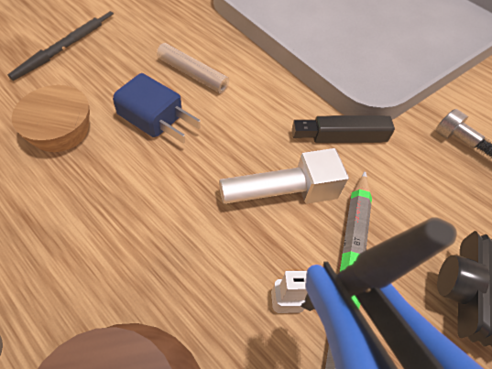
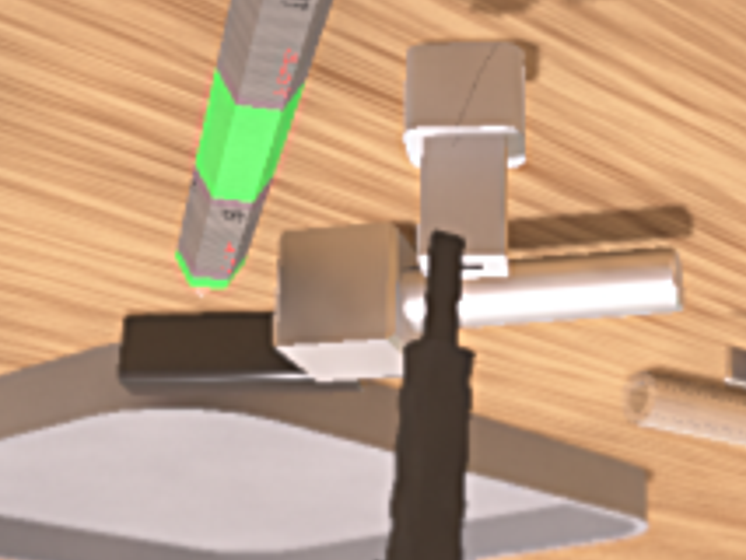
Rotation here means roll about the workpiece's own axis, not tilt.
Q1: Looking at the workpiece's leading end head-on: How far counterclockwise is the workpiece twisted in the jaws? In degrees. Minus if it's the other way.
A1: 28

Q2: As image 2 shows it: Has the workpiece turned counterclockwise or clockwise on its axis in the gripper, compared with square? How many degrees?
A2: Clockwise, 28 degrees

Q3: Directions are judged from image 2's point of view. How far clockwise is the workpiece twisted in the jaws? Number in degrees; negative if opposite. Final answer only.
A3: 28
